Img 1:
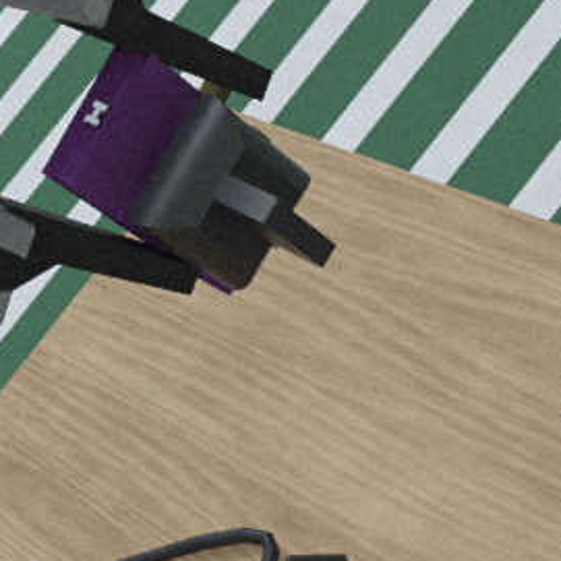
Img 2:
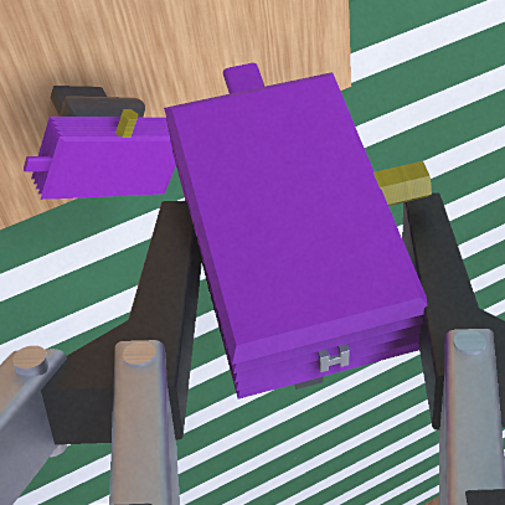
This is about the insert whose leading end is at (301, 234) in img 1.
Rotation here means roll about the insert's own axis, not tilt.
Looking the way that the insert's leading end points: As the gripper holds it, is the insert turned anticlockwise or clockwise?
anticlockwise
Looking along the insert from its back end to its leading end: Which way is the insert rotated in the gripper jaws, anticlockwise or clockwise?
anticlockwise
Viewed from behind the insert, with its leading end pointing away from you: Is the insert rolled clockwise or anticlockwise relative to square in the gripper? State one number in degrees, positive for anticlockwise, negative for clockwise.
14.3
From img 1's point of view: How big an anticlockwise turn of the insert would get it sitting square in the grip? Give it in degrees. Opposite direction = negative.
14.3
